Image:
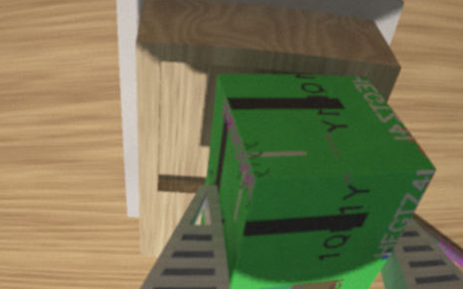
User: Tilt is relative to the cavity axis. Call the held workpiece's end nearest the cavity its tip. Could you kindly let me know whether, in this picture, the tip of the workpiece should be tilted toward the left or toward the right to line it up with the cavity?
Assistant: The tip should be tilted toward the right.

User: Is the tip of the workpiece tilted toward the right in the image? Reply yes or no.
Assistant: no

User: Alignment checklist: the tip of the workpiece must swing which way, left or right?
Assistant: right

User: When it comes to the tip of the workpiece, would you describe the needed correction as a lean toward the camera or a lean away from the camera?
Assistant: Toward

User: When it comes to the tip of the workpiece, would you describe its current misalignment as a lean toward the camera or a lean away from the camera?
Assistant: Away

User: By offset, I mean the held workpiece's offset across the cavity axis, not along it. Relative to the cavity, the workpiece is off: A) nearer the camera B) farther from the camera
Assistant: A

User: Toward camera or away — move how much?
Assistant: 3 mm away from the camera.

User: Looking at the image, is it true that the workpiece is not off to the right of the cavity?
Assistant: No

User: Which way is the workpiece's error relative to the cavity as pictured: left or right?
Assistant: Right

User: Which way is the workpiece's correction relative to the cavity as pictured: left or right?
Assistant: Left
